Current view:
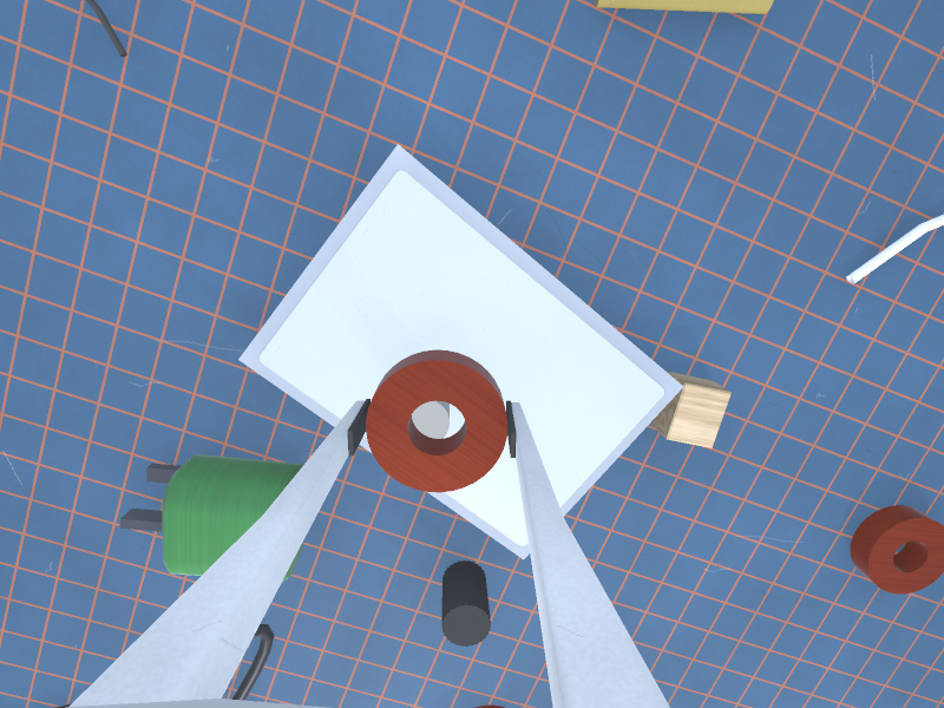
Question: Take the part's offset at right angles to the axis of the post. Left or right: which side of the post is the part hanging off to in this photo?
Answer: right
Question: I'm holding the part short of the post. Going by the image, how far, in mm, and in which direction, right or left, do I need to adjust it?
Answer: 4.0 mm, left
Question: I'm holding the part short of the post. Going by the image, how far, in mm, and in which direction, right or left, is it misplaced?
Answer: 4.0 mm, right
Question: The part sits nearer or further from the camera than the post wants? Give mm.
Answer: Nearer, 5.1 mm.
